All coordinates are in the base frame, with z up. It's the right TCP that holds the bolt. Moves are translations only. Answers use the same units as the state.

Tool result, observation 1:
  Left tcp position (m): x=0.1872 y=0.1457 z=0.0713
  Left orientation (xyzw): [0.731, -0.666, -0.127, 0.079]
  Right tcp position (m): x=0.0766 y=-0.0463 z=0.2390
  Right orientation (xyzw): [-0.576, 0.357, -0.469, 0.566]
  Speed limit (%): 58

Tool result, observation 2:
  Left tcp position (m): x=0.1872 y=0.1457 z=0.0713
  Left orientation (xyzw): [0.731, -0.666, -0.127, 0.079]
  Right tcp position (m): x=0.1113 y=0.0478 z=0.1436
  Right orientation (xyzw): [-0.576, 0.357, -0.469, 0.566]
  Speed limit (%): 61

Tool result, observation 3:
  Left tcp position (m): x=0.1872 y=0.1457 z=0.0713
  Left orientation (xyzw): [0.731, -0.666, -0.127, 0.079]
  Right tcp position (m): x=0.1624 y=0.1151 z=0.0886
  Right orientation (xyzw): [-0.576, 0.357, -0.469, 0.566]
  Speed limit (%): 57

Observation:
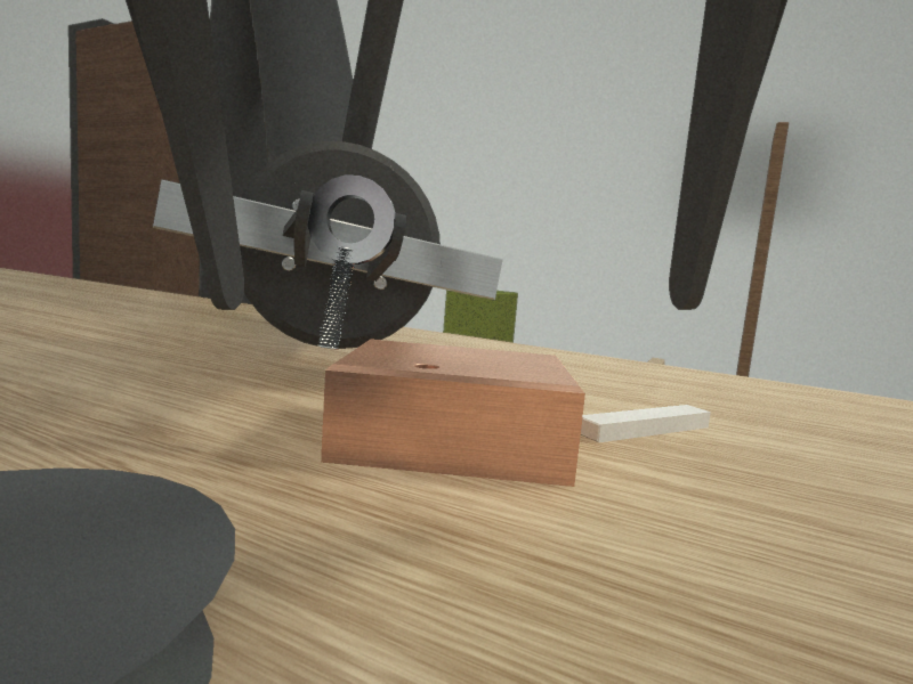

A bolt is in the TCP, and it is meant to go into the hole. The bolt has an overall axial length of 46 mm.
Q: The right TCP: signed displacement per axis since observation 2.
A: x=0.0511 y=0.0673 z=-0.0550
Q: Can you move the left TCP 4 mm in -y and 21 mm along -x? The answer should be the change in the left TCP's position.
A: x=-0.0210 y=-0.0040 z=0.0000
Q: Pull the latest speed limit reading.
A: 57%
